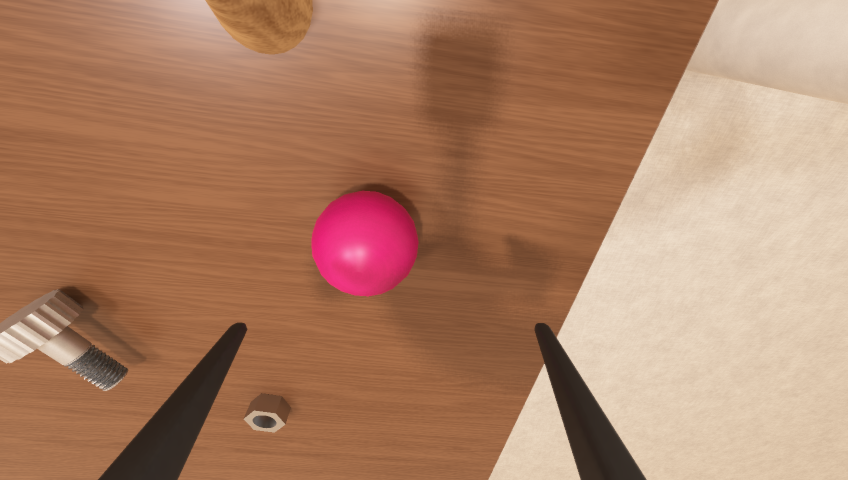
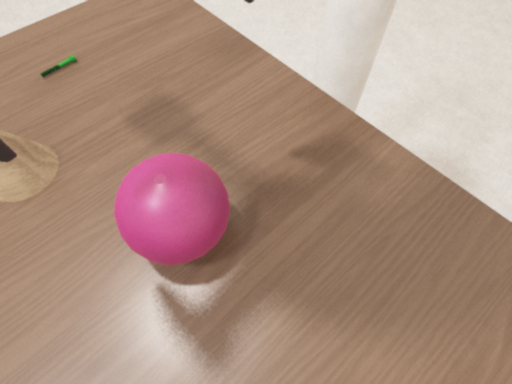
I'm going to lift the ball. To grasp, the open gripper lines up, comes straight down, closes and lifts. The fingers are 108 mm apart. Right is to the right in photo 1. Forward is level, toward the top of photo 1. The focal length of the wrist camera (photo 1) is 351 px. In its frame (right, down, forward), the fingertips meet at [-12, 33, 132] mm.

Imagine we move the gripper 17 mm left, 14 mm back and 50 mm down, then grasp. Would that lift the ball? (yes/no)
no

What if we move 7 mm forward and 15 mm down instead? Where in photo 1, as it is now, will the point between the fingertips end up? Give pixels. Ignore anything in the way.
[393, 285]

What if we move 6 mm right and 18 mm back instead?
[409, 358]

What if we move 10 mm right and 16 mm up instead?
[418, 362]
